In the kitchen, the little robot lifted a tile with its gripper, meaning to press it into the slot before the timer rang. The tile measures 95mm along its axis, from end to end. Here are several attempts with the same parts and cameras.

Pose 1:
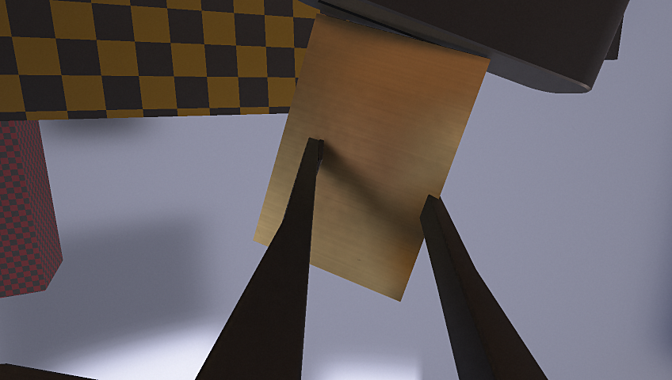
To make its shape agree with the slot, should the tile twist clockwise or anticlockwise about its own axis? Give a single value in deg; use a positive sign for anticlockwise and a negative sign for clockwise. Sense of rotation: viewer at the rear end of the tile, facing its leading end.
-23

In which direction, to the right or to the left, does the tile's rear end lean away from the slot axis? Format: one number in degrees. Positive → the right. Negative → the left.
0

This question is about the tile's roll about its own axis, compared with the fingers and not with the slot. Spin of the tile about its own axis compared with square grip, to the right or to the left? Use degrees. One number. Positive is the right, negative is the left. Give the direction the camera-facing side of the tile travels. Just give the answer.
-23

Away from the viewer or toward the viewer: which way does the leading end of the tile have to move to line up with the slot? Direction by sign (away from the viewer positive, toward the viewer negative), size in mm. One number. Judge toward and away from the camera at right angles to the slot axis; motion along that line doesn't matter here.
-2.1

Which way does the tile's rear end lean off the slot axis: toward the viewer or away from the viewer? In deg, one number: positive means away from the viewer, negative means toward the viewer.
1

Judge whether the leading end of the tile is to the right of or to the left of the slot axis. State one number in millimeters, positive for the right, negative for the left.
-1.9
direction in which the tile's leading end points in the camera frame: [0.30, -0.93, -0.20]

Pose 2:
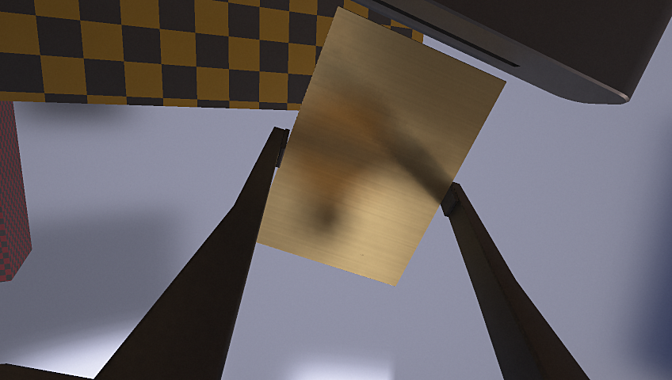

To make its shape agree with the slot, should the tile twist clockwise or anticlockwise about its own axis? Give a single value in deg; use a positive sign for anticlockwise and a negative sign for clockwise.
-2

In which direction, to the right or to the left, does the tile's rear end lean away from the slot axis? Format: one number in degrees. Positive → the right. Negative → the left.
-3

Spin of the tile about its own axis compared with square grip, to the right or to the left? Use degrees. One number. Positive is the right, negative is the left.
-1

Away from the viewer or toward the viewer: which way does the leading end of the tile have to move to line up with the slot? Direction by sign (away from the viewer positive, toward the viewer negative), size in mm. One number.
-9.6

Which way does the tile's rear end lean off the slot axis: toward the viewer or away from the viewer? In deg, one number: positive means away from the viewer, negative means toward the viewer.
10

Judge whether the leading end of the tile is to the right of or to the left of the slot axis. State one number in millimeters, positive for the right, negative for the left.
-0.4
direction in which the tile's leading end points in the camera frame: [0.38, -0.86, -0.33]

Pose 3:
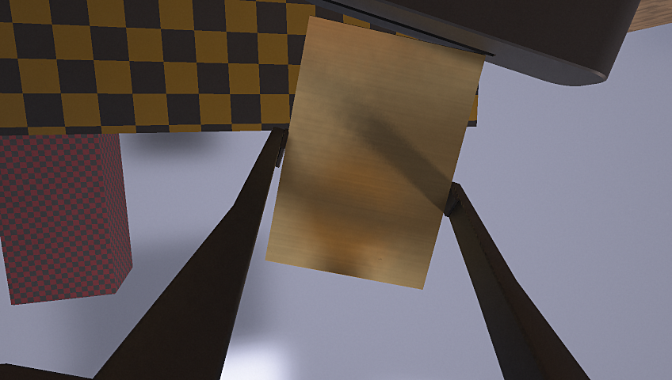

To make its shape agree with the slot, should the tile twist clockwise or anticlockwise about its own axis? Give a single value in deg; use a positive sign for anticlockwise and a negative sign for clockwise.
3

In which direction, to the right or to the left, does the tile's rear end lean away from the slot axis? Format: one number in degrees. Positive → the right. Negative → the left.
6

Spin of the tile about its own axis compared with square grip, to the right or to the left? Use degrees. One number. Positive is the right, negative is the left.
-6

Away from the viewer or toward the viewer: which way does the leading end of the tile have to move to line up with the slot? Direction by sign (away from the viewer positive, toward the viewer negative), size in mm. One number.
-1.7

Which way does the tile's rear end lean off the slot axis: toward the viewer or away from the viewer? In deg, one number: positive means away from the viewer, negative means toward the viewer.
1

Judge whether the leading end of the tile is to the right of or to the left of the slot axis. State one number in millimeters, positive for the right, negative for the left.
-2.3
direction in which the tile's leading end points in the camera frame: [0.20, -0.96, -0.19]

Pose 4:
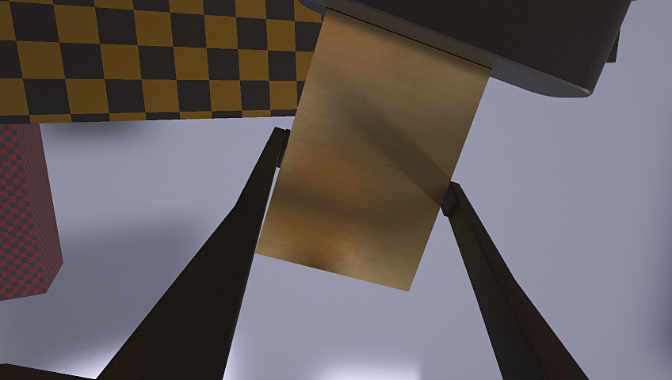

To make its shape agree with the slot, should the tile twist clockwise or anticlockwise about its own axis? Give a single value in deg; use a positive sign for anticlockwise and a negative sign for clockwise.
0

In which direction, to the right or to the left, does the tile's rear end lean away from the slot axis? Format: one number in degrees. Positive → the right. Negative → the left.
0

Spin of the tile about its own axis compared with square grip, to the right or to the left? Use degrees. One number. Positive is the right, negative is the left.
0

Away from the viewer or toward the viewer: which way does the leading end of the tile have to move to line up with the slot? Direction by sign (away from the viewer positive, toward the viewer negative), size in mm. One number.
0.0

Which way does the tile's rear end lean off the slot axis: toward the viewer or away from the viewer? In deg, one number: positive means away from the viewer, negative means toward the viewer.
0

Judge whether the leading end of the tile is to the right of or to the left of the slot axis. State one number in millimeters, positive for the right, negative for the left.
0.0
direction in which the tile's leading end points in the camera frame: [0.30, -0.94, -0.17]

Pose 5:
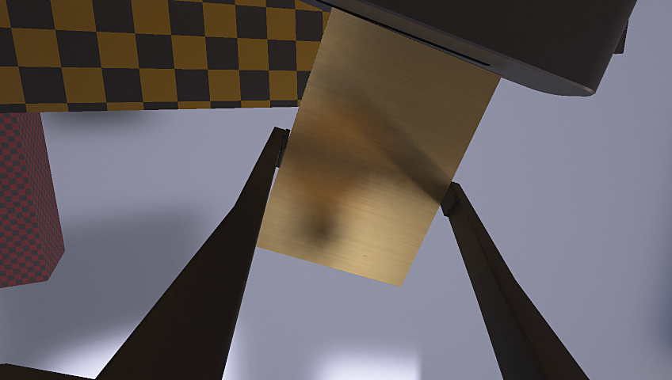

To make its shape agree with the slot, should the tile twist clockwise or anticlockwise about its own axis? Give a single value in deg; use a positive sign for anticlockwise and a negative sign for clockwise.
0

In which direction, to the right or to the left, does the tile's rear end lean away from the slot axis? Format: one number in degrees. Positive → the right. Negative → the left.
-3

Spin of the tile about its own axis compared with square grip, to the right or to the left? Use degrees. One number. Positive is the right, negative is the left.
0

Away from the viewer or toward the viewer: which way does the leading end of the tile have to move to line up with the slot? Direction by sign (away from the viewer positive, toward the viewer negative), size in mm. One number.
-1.3

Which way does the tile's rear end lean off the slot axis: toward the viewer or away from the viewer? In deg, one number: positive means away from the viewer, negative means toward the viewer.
6

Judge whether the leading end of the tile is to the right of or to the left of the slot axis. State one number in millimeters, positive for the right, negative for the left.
5.4
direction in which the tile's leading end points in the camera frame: [0.34, -0.89, -0.30]
